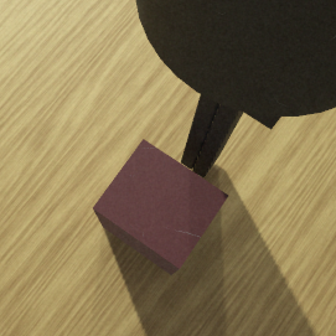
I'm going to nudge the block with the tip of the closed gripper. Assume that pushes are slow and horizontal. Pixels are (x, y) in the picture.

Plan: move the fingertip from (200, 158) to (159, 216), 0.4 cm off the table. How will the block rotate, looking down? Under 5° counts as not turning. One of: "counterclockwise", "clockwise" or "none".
none
